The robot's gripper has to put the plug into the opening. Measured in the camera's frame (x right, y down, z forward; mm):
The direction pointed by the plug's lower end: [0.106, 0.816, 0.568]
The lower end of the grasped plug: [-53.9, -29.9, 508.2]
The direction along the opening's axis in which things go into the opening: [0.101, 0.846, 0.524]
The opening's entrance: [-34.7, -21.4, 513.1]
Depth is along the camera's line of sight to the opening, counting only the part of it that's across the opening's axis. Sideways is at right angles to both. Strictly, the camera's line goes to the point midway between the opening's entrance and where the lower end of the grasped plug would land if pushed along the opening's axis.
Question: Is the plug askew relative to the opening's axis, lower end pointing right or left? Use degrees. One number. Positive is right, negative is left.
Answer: 1
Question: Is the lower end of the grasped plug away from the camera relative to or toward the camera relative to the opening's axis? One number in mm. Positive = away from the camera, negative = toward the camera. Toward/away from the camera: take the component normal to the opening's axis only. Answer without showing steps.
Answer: 3.1
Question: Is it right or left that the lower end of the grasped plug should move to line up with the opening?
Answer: right
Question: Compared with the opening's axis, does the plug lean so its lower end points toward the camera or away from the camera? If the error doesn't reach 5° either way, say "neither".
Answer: neither
